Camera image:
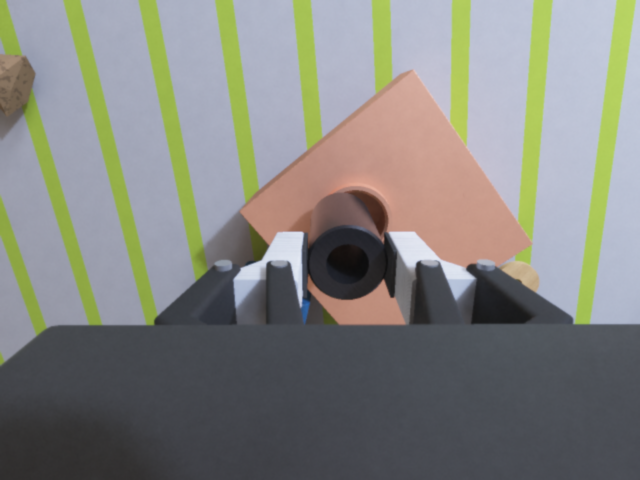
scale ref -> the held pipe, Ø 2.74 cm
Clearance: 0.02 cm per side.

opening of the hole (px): (355, 222)
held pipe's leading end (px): (340, 222)
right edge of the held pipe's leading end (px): (370, 219)
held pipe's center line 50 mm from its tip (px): (347, 262)
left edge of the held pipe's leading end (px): (310, 224)
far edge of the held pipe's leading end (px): (342, 250)
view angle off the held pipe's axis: 16°
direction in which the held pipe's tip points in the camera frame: [0.00, -0.32, 0.95]
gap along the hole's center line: 3 mm
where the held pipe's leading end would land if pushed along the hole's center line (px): (340, 220)
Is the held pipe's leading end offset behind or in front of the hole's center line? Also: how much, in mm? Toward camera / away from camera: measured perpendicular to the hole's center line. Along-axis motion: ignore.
in front, 1 mm
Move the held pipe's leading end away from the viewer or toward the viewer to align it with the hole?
away
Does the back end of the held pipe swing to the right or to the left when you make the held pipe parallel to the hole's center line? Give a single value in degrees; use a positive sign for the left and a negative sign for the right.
3
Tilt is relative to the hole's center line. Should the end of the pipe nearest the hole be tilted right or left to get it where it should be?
right
